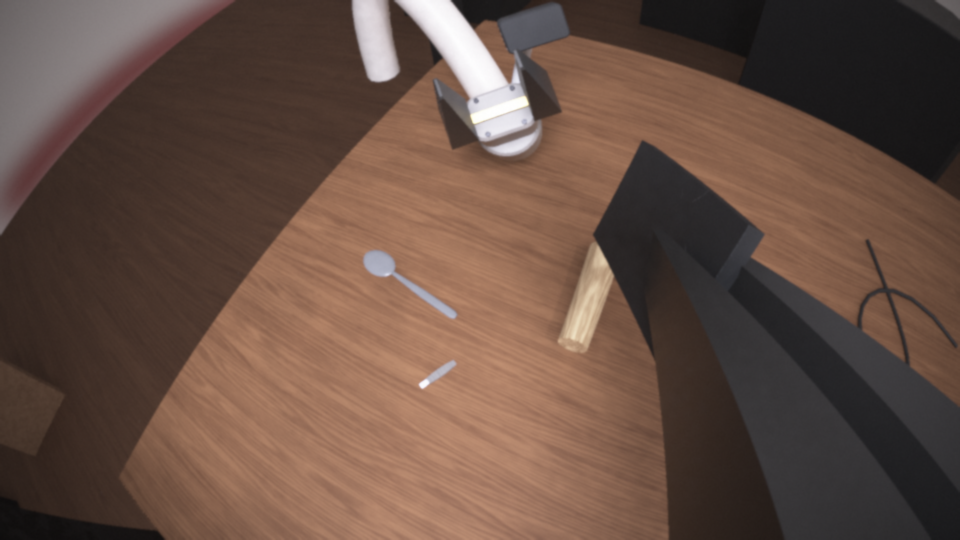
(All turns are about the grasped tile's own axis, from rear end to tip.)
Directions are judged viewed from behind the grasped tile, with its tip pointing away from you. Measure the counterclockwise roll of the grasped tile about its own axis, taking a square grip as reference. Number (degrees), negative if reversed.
-21
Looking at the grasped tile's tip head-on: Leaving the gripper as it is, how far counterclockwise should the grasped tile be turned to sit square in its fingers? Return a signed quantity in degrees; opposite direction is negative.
-21
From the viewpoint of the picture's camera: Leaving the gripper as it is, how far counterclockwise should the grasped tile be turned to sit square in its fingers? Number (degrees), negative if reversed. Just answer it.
21
